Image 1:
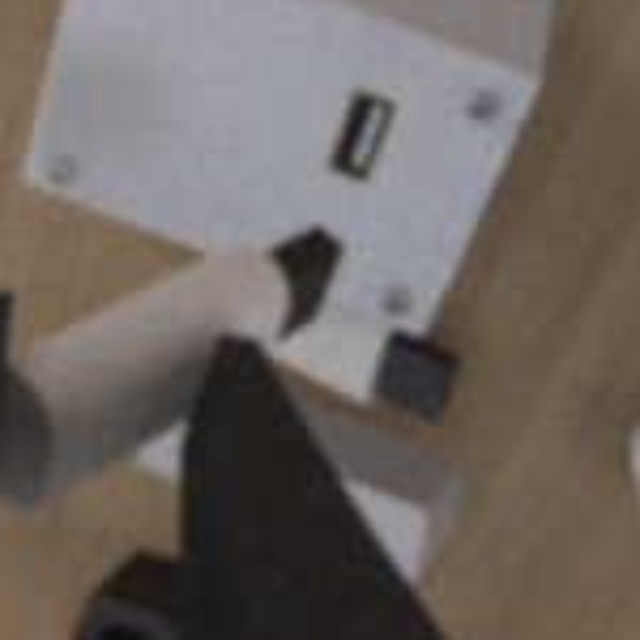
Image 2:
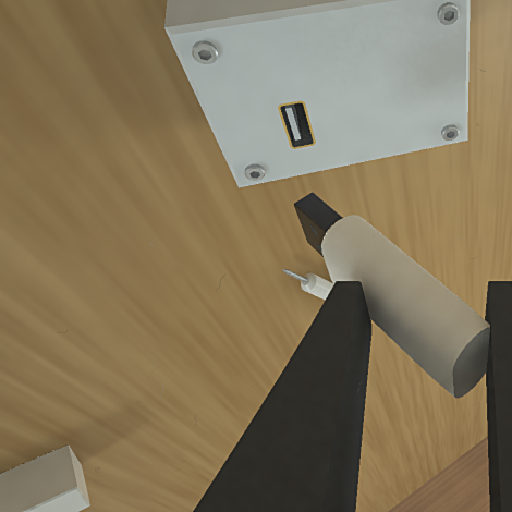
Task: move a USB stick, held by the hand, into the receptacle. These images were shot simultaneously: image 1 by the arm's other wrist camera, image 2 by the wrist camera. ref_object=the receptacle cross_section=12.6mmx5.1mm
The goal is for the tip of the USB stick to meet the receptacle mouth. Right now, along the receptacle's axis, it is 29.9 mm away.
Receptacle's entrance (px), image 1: (360, 137)
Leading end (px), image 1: (317, 272)
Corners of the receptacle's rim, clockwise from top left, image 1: (357, 90), (394, 105), (364, 181), (328, 167)
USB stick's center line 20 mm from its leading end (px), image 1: (196, 339)
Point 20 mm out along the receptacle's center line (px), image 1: (331, 220)
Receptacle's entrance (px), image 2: (297, 125)
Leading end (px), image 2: (309, 217)
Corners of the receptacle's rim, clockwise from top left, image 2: (279, 106), (302, 102), (314, 143), (292, 147)
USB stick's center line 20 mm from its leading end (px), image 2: (373, 274)
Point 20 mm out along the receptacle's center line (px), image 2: (307, 184)
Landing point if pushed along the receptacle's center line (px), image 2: (294, 124)
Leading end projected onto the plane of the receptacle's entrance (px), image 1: (363, 141)
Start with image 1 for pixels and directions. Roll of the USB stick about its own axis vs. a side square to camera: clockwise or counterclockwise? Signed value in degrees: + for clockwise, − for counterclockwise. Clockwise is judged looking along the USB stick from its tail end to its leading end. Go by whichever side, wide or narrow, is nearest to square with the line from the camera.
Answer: -29.4
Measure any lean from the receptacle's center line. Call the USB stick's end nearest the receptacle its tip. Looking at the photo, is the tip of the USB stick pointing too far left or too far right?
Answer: It's pointing too far right.
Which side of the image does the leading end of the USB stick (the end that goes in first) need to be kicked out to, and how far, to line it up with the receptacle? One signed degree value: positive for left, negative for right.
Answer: 28.5°
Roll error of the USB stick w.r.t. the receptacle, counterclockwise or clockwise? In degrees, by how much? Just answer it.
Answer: 0.0°
